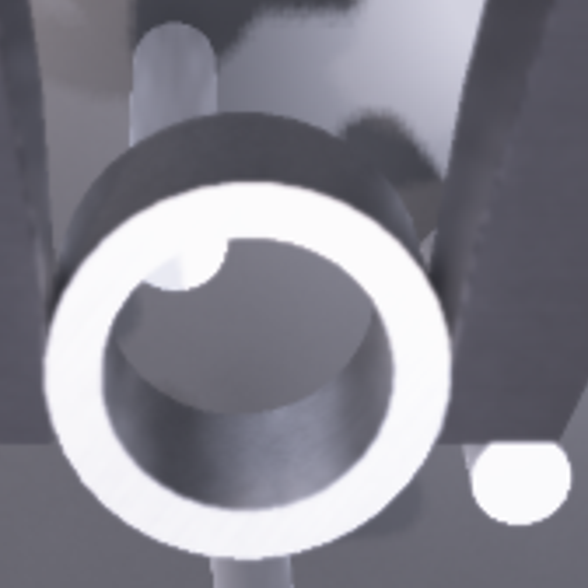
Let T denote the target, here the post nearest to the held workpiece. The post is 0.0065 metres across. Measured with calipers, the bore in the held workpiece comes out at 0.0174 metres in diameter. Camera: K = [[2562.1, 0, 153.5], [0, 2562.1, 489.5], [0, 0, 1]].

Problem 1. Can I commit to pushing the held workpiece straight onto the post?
Not yet. Shift the held workpiece 4.0 mm left. Then slide it straight on.
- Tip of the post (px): (175, 242)
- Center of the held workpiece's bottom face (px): (239, 288)
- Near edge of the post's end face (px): (173, 193)
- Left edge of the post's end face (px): (125, 244)
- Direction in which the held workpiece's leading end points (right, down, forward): [0.00, -0.41, 0.91]
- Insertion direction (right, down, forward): [0.01, -0.41, 0.91]
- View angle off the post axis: 19.0°
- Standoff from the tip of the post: 3.6 mm
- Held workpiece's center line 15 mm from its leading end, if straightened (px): (246, 377)
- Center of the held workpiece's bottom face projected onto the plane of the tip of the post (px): (238, 269)
